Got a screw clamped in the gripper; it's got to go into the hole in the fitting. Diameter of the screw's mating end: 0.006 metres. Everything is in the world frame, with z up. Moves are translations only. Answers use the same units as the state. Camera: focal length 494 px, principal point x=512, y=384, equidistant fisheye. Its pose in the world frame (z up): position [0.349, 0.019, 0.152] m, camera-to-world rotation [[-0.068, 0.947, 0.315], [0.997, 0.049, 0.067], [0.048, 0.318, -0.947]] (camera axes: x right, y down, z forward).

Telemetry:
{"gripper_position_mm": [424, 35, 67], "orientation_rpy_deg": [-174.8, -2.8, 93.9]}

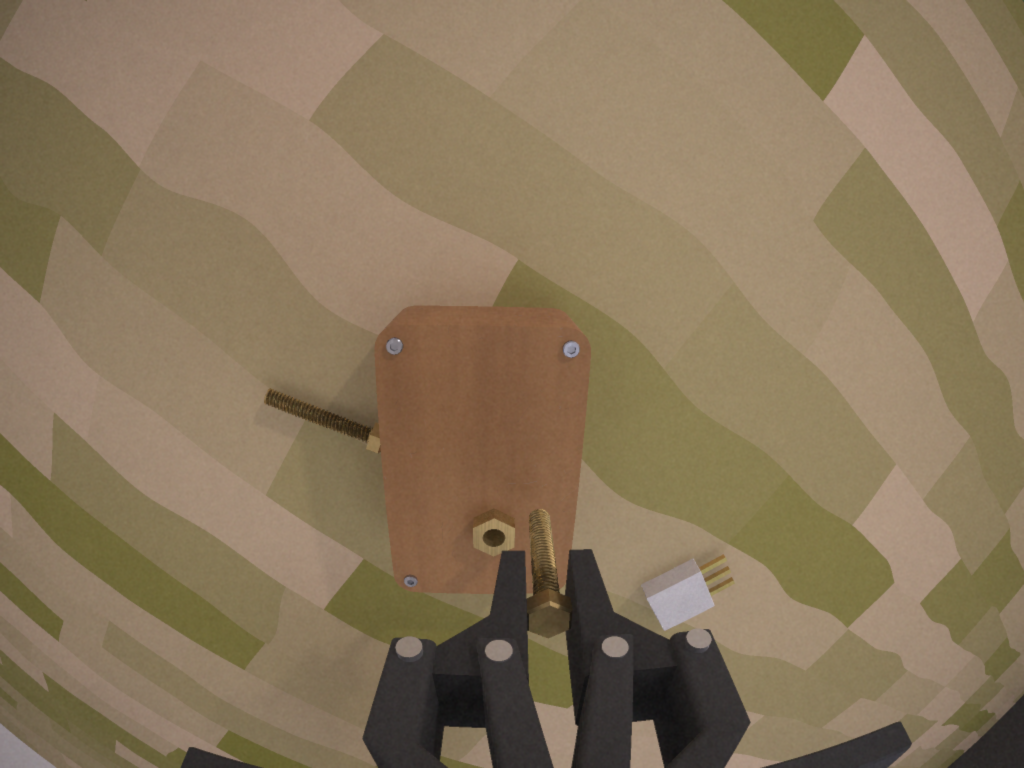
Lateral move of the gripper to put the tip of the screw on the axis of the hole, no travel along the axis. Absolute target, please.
[433, 23, 67]
